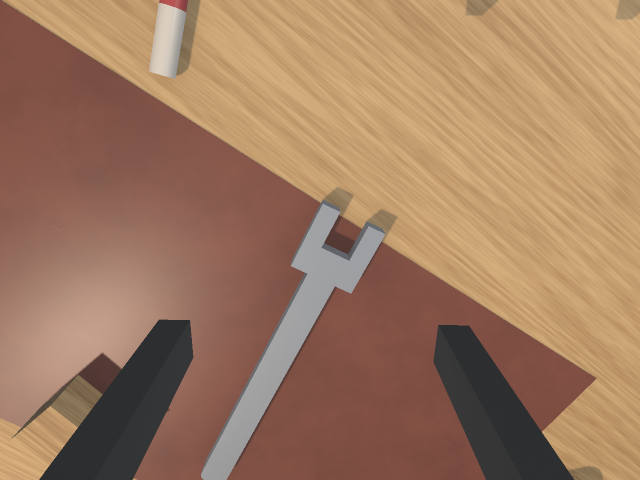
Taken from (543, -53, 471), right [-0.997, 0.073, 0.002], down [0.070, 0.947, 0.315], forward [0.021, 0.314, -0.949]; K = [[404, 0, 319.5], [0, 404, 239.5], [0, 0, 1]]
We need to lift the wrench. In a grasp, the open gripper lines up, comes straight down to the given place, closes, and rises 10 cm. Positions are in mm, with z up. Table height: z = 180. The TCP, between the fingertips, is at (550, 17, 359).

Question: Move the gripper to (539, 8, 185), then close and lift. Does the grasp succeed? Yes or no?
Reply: No

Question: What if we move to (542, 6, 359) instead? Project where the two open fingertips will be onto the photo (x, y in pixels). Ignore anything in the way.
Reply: (209, 304) and (459, 309)

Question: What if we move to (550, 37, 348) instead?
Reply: (210, 368) and (425, 372)

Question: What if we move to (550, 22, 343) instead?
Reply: (207, 325) and (422, 329)
